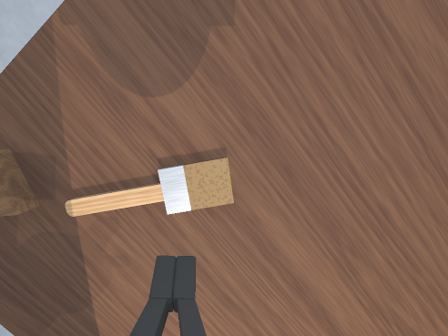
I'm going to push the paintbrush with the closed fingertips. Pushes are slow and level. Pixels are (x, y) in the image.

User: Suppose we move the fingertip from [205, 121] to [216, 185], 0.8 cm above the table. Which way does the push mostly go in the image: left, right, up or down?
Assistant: down

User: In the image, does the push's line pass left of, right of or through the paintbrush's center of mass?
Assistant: Right of it

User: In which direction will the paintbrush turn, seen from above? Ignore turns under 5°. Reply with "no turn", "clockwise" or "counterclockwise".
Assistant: clockwise
